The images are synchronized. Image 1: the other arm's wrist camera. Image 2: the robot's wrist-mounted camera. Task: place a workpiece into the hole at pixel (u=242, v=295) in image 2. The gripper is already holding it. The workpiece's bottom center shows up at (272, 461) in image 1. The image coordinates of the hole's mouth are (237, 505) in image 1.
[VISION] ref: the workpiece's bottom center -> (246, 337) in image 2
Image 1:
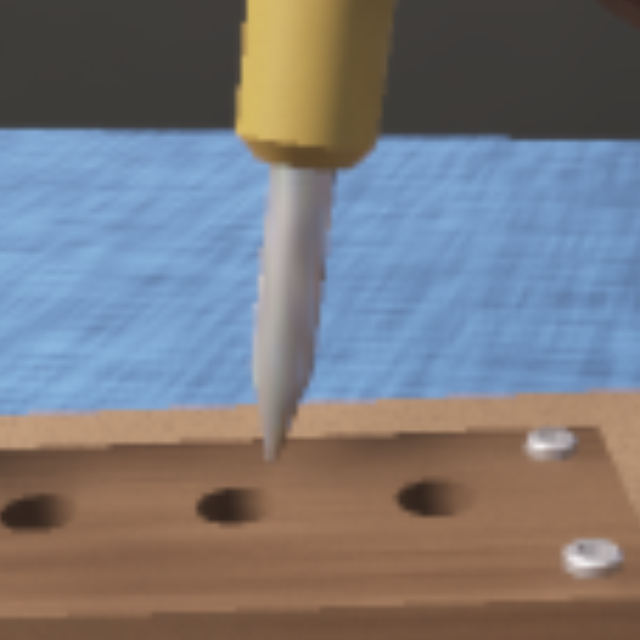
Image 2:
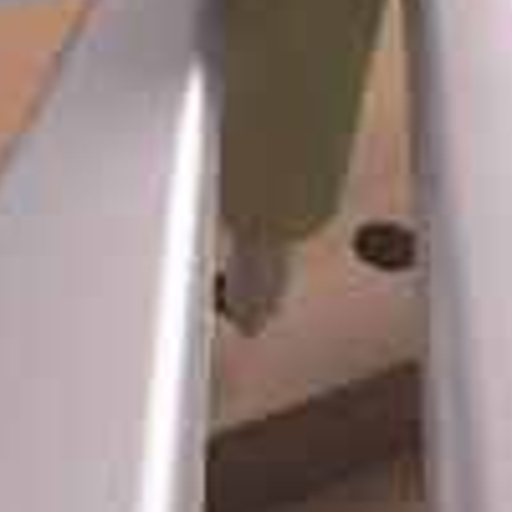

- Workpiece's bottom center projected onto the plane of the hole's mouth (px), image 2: (244, 346)
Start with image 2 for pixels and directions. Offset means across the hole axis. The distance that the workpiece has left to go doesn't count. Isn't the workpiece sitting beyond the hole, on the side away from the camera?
No
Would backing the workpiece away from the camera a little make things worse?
No
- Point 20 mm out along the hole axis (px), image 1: (223, 291)
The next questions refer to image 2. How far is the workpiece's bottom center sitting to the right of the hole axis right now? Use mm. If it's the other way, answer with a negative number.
1
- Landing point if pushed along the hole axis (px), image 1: (273, 475)
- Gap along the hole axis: 1 mm
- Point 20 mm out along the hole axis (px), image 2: (269, 162)
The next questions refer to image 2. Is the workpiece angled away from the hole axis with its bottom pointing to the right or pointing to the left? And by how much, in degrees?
1 degree right
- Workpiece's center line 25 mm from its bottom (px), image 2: (268, 208)
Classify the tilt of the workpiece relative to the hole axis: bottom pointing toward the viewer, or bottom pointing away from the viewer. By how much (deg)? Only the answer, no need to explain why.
12 degrees away
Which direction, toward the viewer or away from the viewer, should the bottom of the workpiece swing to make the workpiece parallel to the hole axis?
Toward
